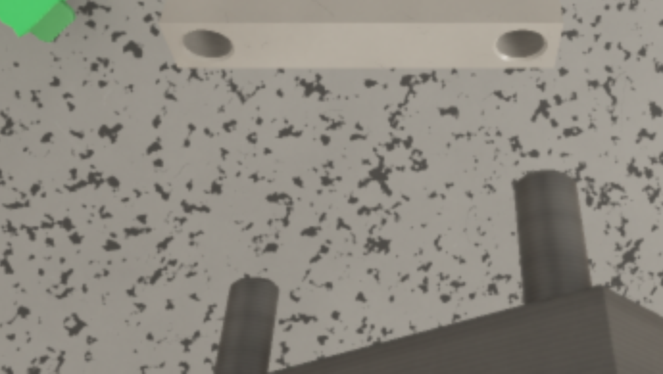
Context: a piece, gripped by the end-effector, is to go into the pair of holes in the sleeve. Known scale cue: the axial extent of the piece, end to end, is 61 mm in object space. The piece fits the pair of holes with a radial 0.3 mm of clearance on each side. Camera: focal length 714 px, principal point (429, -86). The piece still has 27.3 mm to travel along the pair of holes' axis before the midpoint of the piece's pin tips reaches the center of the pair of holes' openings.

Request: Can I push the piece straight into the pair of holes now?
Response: Not yet. Turn the piece 40° clockwise, as seen from its rear end. Move the piece 4.0 mm to the left and 0.8 mm away from the viewer. Then slide it straight in.
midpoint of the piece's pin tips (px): (382, 238)
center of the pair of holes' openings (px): (363, 46)
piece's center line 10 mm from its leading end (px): (377, 335)
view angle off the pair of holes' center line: 55°
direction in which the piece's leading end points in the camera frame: [0.00, -0.70, 0.72]
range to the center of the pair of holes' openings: 10.5 cm
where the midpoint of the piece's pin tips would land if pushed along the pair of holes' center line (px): (391, 44)
